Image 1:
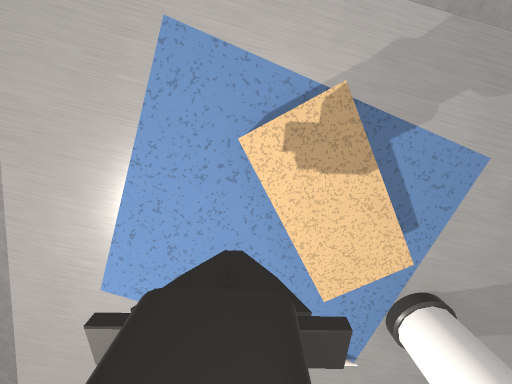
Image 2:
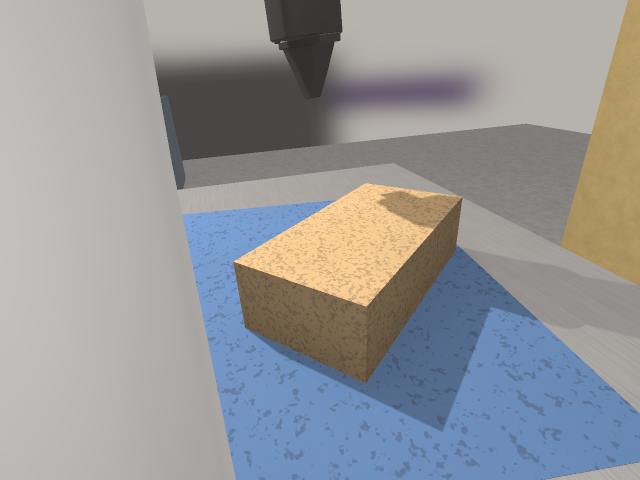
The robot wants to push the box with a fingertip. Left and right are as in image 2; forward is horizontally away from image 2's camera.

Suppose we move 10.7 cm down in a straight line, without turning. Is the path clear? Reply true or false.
true
